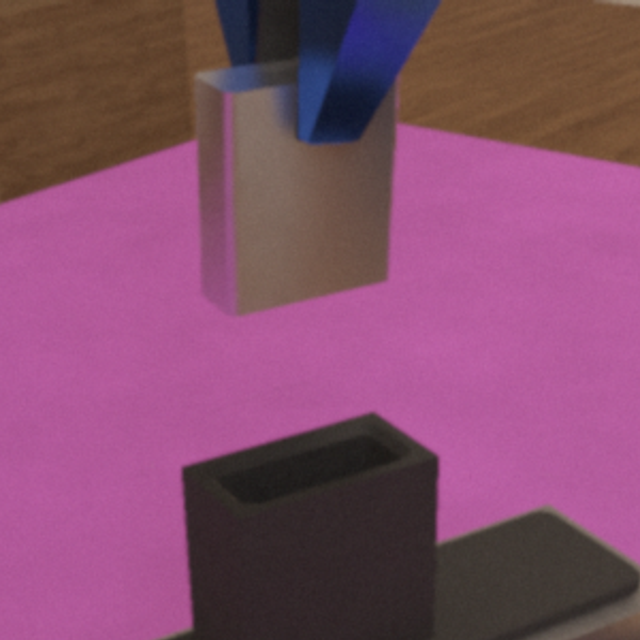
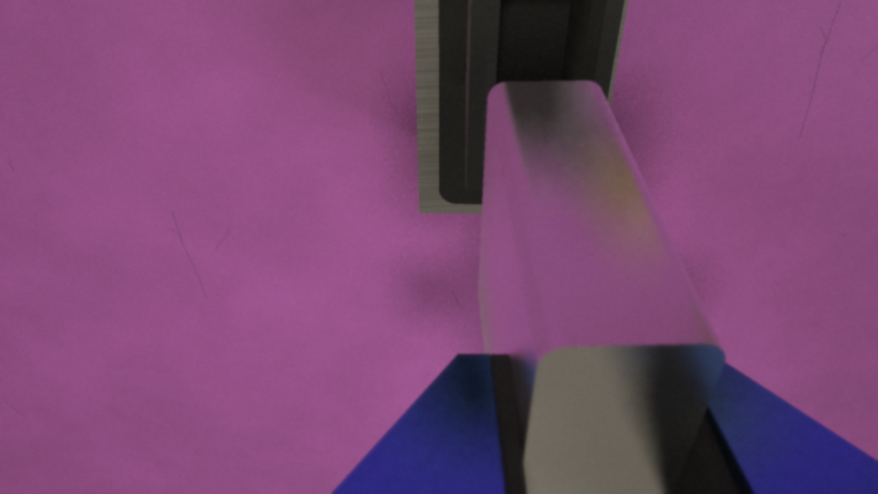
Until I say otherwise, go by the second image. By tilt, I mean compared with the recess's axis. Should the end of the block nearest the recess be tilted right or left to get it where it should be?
right
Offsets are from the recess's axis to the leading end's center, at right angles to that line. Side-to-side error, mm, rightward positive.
-3.8 mm
